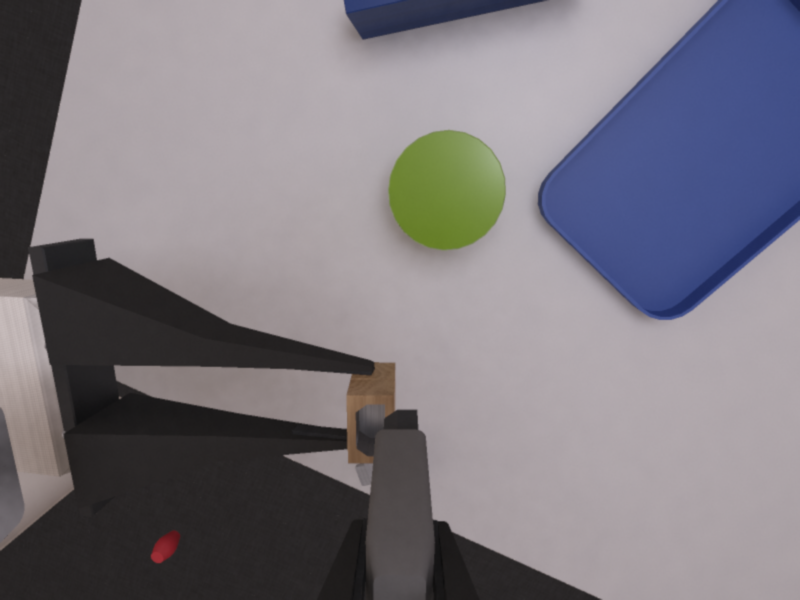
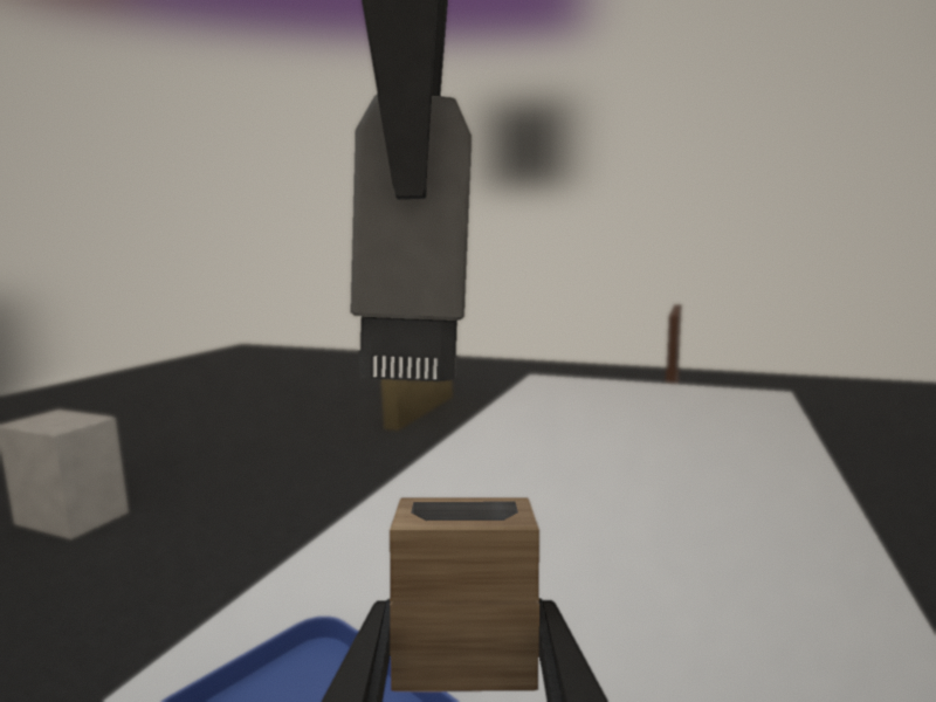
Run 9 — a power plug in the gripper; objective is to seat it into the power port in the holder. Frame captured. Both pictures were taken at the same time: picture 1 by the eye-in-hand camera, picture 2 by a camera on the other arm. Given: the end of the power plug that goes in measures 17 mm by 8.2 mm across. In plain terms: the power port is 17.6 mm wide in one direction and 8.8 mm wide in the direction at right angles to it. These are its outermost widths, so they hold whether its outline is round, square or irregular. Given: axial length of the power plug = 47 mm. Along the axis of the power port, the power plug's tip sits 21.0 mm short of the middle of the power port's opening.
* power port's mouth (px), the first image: (370, 430)
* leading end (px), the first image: (400, 438)
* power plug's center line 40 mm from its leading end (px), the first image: (399, 570)
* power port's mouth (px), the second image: (464, 510)
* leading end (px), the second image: (407, 377)
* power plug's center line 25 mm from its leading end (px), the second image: (412, 236)
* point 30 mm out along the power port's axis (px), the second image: (464, 328)
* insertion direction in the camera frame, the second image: [0.00, 1.00, 0.07]
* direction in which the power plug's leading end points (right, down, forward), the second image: [-0.04, 1.00, 0.07]
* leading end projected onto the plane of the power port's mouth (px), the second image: (408, 492)
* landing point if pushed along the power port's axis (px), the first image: (400, 400)
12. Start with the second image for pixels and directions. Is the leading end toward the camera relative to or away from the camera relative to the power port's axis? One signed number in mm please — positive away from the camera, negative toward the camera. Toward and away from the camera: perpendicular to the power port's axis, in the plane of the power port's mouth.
9.6
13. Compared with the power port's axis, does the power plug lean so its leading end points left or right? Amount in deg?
left, 2°
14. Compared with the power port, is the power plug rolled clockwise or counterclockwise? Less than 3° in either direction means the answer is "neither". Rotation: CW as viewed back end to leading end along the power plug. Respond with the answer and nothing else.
neither
